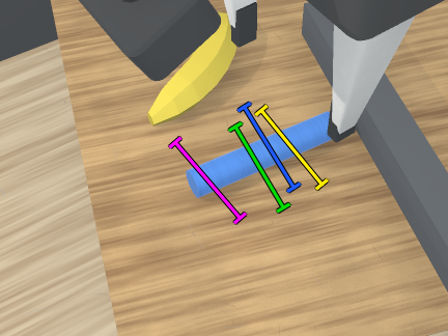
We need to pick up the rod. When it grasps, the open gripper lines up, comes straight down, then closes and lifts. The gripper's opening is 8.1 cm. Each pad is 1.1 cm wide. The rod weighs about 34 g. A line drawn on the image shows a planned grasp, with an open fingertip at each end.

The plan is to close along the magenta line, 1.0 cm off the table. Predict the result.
It's held firmly, and lifts cleanly.
